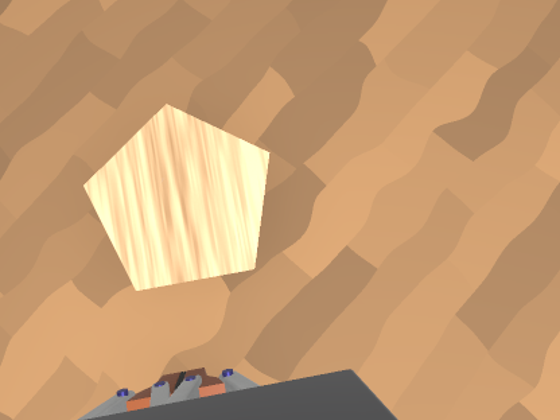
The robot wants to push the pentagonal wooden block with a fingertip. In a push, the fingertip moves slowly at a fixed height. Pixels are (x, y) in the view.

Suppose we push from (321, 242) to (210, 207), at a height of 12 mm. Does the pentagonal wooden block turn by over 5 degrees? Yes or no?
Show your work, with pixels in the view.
In the view, it goes mostly left.
The center of mass is at (184, 201).
The push's line passes through the center of mass.
Pushing left, through the center of mass, slides it with almost no turn.
Answer: No
